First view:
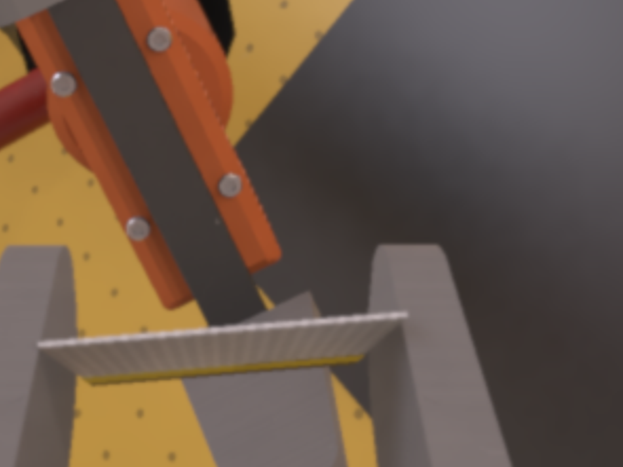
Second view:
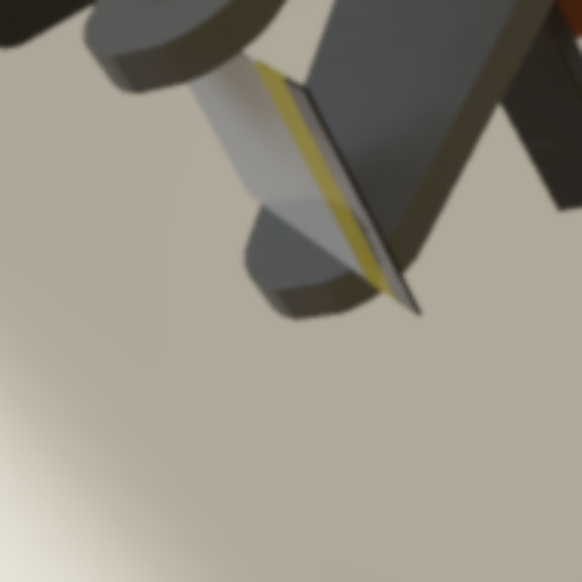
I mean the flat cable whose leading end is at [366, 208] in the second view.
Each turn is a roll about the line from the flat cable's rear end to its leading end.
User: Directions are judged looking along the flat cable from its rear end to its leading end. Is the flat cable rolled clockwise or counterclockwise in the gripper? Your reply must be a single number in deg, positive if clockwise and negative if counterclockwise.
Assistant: -5
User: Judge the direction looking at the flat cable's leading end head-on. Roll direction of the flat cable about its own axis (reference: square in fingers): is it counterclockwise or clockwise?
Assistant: Clockwise
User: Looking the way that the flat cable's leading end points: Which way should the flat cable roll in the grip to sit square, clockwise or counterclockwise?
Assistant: Clockwise
